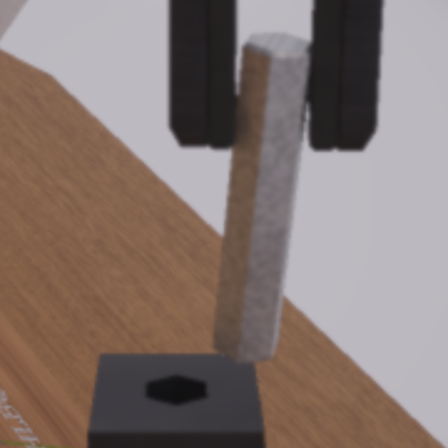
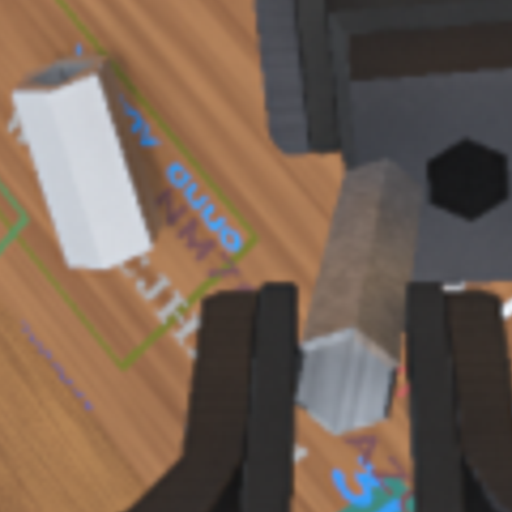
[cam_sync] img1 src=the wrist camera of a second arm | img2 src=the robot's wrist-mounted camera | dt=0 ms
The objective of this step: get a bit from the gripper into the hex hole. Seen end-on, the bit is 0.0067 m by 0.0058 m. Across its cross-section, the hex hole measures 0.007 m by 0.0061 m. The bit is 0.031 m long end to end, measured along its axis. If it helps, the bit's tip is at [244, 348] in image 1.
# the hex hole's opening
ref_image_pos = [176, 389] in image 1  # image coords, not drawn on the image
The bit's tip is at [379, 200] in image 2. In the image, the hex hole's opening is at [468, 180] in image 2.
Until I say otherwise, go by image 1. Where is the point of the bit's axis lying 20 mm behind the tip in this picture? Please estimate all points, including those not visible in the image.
[266, 158]
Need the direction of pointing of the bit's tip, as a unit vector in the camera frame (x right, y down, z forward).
[-0.07, 0.90, 0.42]
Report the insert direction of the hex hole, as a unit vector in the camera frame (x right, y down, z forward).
[0.00, 0.96, 0.29]
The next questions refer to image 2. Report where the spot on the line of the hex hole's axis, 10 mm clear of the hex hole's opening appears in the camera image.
[477, 245]
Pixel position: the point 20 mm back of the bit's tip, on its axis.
[358, 309]
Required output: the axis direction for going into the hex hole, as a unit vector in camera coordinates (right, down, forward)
[0.00, -0.27, 0.96]
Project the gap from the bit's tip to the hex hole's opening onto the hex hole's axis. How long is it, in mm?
5.2 mm
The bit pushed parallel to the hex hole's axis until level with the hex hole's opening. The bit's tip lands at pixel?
[378, 167]
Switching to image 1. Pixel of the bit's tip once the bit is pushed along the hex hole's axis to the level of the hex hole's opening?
[243, 397]
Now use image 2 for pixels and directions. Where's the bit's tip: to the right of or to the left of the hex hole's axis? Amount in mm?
6.6 mm left
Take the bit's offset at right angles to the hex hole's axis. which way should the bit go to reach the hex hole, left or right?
right
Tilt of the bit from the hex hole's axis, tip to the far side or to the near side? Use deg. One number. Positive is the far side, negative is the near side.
8
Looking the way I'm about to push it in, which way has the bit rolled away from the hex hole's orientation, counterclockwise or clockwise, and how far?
Clockwise, 15°.
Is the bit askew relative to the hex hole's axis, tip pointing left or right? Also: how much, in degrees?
4 deg right
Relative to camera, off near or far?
Near
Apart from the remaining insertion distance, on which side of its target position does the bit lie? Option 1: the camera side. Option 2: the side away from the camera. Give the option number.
1
